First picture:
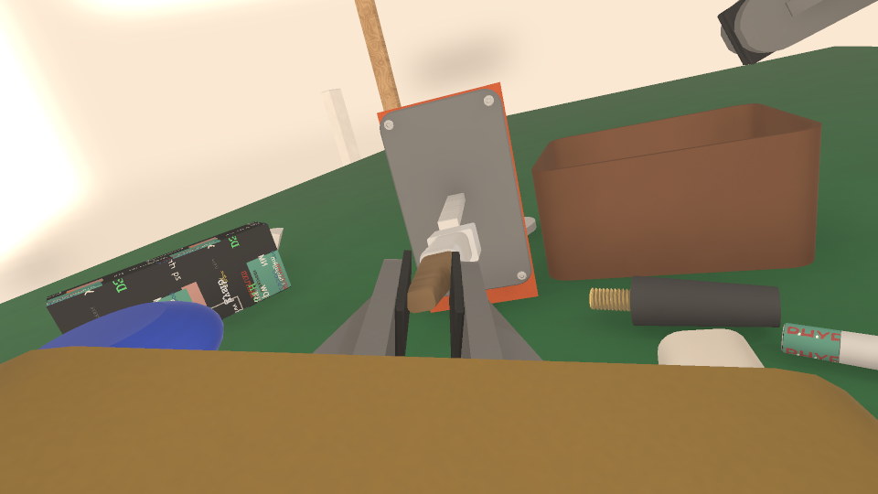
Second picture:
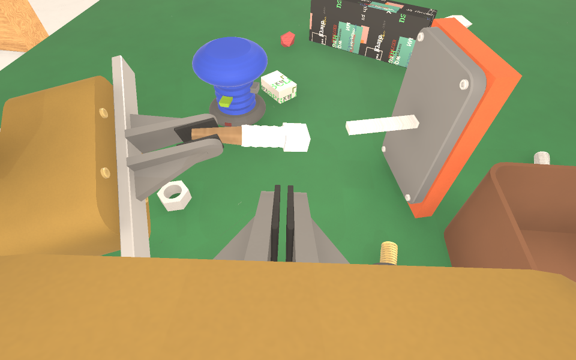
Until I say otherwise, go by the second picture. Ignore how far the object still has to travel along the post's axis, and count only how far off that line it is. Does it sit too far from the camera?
No.
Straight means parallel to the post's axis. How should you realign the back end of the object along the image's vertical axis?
Tilt it down
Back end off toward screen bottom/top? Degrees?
Toward screen top, 7°
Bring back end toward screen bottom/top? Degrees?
Toward screen bottom, 7°
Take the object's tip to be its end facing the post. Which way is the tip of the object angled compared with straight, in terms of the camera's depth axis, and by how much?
Away from the camera, 6°
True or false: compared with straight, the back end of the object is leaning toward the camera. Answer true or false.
true
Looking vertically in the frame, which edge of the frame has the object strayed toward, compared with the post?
The bottom edge
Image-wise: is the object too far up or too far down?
Too far down
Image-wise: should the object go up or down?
Up
